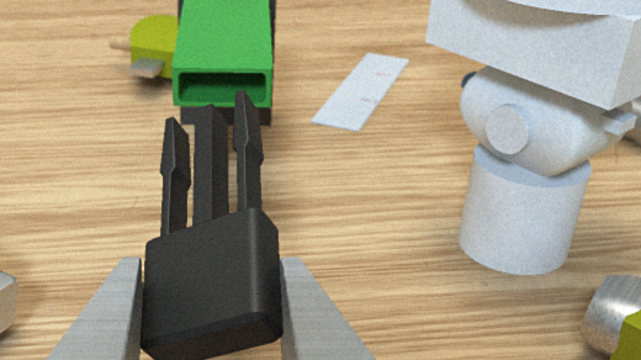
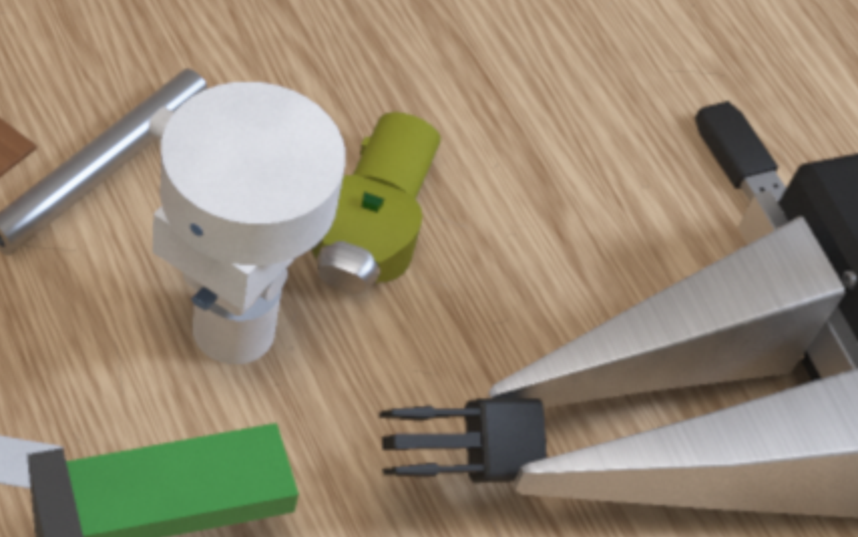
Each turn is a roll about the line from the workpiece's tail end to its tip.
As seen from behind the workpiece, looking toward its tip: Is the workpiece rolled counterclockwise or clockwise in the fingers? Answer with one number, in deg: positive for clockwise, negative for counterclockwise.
-28

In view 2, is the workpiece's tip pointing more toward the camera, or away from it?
toward

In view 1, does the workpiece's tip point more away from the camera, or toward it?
away

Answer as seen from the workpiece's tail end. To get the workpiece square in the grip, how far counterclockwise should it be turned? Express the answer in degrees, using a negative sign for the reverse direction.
-28
